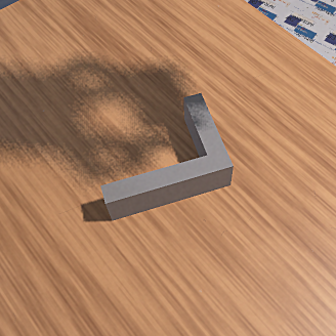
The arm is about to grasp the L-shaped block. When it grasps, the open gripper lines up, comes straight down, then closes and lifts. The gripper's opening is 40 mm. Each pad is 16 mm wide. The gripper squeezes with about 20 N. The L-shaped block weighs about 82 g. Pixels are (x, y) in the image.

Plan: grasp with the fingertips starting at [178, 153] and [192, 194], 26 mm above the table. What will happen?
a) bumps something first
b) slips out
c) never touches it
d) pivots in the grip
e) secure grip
e
